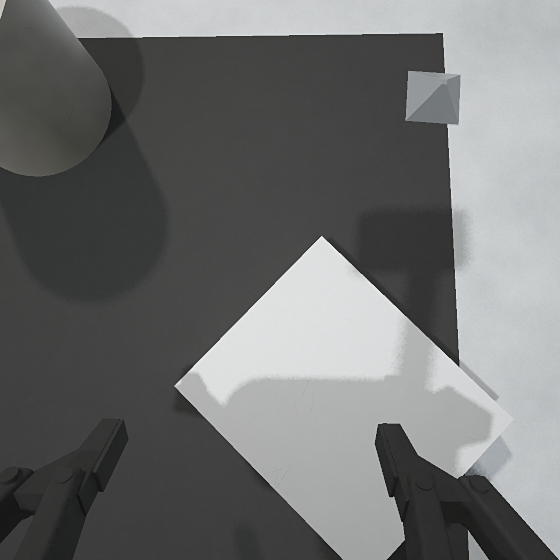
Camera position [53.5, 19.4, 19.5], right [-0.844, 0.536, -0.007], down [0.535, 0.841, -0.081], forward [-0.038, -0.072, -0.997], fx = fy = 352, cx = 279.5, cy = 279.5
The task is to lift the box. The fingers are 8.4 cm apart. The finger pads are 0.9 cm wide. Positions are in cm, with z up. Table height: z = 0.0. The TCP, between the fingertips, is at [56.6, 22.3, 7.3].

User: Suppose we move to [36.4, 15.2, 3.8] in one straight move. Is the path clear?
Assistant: Yes

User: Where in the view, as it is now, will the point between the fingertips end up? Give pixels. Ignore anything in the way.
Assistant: [539, 37]

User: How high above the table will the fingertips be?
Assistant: 3.8 cm

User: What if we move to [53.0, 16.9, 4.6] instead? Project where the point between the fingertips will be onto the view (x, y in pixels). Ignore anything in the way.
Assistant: [262, 253]

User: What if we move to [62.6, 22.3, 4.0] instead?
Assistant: [137, 482]

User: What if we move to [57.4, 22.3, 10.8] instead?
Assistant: [208, 502]

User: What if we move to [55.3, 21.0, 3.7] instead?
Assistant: [266, 360]

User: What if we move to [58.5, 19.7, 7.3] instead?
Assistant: [163, 395]

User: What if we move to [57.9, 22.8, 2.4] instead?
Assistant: [243, 418]

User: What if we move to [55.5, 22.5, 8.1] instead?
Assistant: [282, 424]
